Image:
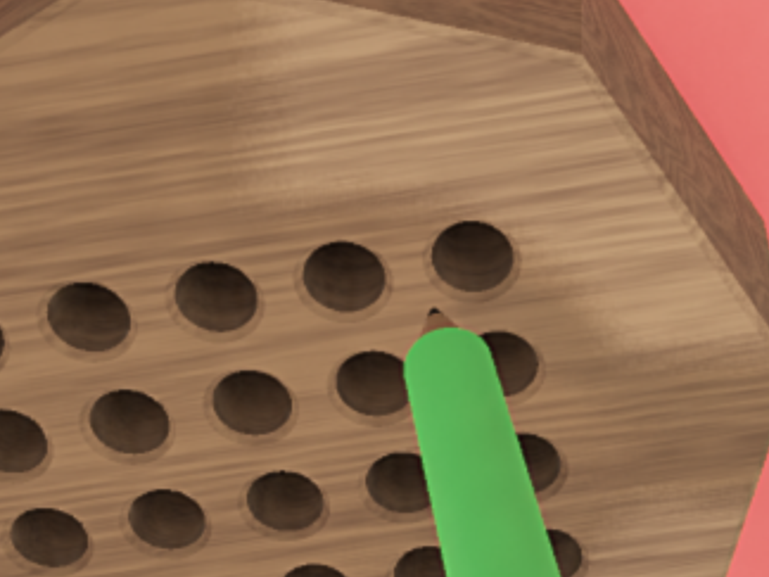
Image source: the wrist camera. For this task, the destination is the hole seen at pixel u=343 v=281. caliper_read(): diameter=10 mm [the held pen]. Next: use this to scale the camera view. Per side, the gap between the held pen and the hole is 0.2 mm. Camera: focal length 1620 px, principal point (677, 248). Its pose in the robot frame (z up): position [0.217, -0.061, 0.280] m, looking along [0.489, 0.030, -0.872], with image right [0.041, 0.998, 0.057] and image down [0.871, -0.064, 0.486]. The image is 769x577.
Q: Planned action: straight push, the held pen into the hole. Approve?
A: Not yet. Swing the held pen's back end 10° to the left and 6° away from the viewer, pivoting on its leading end. Shift the held pen 11.5 mm to the left and 3.7 mm away from the viewer. Then push it straight in.
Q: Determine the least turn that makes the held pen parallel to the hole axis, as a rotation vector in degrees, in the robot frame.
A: [11, 3, 0]
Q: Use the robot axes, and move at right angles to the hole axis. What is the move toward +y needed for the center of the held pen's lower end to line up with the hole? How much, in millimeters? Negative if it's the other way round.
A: -12.1
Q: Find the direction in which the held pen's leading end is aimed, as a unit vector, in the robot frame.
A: [0.06, -0.20, -0.98]
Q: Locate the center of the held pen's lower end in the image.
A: (433, 311)
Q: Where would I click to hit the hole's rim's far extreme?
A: (337, 315)
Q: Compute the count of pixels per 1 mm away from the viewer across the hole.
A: 6.8
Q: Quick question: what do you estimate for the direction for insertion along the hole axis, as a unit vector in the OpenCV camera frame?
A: [-0.06, -0.49, 0.87]
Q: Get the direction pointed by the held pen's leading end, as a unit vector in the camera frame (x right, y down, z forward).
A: [-0.25, -0.42, 0.87]
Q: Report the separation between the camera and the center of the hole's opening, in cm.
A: 20.8 cm
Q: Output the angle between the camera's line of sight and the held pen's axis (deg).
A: 28
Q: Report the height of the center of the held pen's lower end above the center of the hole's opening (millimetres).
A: 9.2
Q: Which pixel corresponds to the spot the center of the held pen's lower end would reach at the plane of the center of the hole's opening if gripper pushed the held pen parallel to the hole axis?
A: (439, 273)
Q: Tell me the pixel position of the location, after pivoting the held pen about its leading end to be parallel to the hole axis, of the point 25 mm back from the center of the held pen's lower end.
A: (416, 431)
